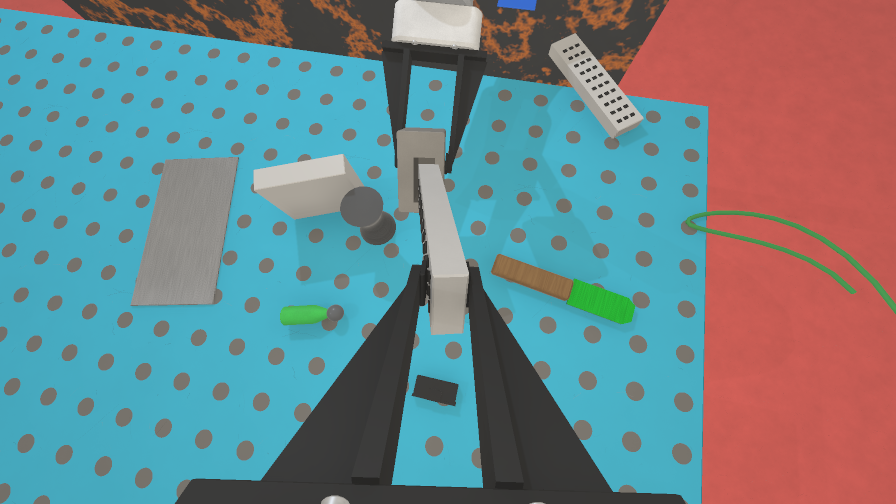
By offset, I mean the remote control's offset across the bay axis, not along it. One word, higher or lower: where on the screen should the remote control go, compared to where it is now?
higher
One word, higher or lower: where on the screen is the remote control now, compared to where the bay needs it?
lower
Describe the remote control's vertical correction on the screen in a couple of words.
Move it up
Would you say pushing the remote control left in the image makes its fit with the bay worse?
No
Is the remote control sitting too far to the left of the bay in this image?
No
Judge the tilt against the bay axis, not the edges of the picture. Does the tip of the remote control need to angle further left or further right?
Further right
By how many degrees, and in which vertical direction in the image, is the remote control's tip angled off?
10° up
